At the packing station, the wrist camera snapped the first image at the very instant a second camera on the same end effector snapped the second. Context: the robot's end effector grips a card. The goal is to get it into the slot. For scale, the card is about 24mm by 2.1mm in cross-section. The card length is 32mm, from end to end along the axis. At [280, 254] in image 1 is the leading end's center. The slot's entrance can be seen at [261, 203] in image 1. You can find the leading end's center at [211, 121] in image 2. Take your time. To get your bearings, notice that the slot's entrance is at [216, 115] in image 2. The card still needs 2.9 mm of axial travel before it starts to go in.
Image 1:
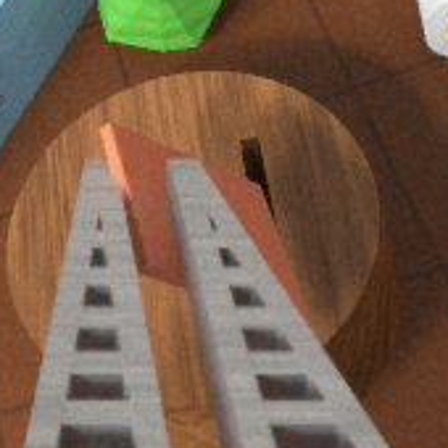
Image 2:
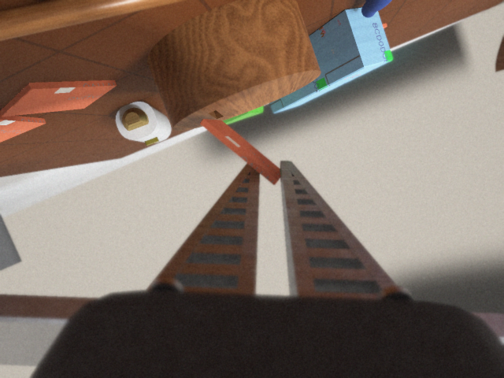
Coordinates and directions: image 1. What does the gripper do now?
Swing the card's back end 30° right, pivoting on its leading end. Roll it 8° clockwise, as seen from its back end. Move the card 11.0 mm farther from the camera. Then slide it straight in.
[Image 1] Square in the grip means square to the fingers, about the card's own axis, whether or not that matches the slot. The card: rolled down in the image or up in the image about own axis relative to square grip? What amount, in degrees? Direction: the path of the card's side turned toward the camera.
13° up
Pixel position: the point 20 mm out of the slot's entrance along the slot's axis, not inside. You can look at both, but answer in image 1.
[232, 133]
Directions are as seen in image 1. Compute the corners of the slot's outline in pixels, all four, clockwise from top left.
[239, 140], [258, 136], [285, 273], [264, 277]
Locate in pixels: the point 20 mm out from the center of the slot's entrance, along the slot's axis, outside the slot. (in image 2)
[234, 163]
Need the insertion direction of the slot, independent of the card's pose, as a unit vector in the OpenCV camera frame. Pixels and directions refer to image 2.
[-0.35, -0.93, -0.10]
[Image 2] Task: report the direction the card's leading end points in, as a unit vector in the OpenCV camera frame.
[-0.77, -0.64, 0.02]
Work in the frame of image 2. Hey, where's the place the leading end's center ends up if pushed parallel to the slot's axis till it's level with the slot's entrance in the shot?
[208, 113]
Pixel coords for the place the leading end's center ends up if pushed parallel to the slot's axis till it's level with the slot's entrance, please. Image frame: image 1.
[283, 263]
